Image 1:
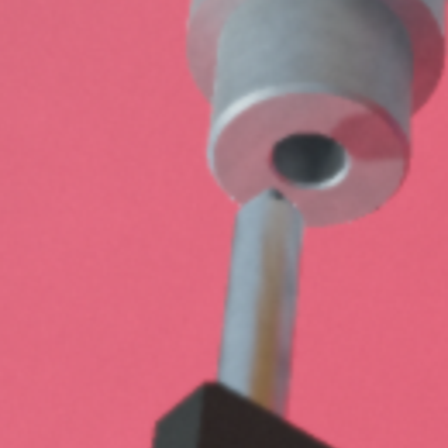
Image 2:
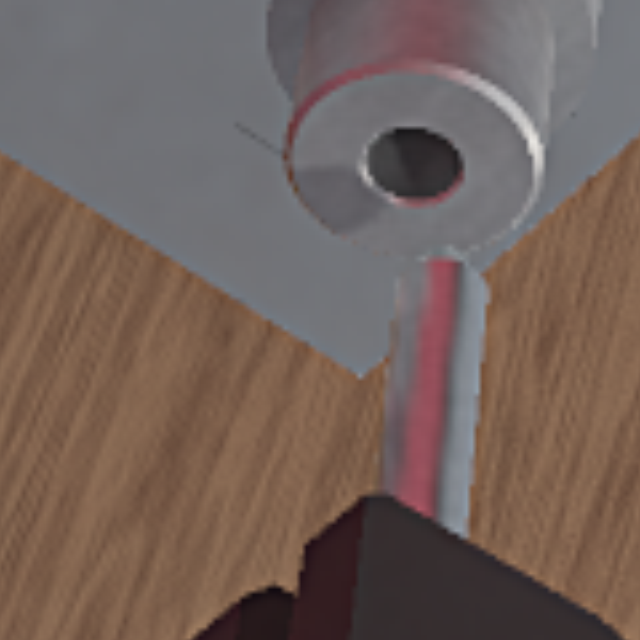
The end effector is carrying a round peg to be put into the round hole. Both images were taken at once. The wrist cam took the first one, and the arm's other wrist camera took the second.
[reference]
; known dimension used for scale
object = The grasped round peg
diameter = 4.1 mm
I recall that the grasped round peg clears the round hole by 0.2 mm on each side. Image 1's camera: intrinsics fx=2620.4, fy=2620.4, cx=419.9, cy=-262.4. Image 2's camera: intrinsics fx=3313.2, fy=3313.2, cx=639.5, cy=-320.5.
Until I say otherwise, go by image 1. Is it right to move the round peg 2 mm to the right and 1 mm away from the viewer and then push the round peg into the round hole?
Yes. It's already straight, so go ahead.
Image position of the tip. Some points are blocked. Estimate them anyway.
(272, 193)
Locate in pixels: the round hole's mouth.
(308, 161)
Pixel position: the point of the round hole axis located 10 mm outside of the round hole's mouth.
(300, 290)
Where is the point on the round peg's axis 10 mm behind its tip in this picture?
(259, 324)
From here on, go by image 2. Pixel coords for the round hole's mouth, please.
(412, 167)
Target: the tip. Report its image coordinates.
(446, 252)
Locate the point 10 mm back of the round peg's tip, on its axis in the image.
(429, 416)
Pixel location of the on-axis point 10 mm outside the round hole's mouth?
(390, 318)
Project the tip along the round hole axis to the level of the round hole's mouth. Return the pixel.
(453, 192)
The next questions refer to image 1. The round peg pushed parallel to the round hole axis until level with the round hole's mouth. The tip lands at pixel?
(276, 143)
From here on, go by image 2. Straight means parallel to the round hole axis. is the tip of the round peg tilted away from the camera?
no
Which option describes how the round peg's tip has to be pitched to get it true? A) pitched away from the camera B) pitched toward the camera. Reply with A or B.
A
